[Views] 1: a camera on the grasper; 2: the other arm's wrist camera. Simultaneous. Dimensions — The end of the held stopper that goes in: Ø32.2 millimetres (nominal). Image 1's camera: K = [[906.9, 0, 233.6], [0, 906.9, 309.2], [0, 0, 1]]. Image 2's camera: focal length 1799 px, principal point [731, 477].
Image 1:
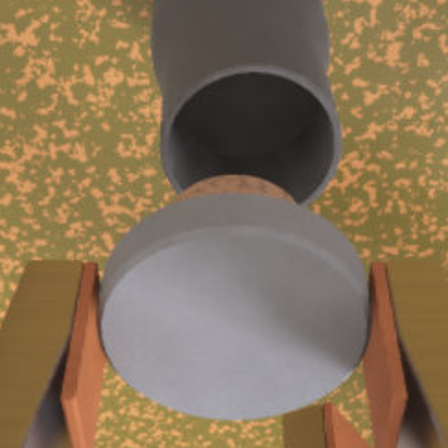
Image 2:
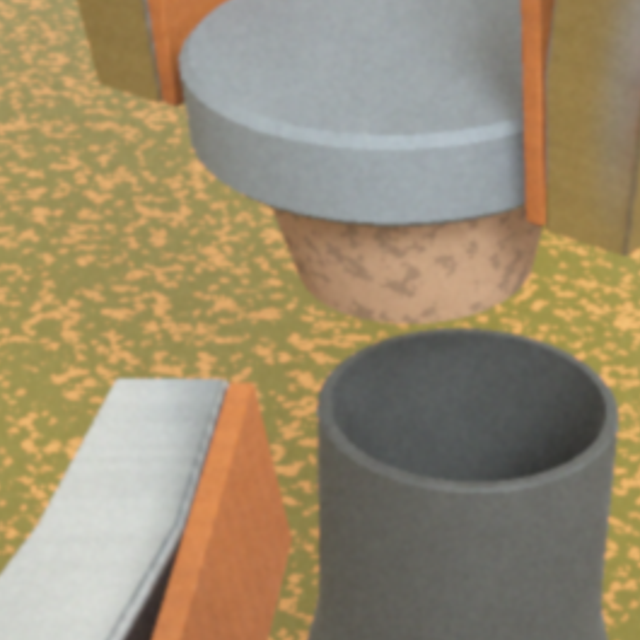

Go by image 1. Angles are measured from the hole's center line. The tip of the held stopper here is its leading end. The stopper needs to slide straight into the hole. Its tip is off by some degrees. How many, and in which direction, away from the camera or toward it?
4 degrees, toward the camera.

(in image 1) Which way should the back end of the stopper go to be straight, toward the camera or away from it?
Toward the camera, by 4°.

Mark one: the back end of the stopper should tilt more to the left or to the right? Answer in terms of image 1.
right

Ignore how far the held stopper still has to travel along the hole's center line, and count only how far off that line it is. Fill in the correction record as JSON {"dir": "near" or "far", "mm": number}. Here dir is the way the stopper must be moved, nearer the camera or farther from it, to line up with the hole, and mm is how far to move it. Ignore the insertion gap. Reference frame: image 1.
{"dir": "near", "mm": 5.2}

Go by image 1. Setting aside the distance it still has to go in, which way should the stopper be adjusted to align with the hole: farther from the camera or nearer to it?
Nearer

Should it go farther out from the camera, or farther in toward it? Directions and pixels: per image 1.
Farther in toward the camera, 5.2 mm.

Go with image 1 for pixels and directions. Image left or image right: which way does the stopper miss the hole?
Image left
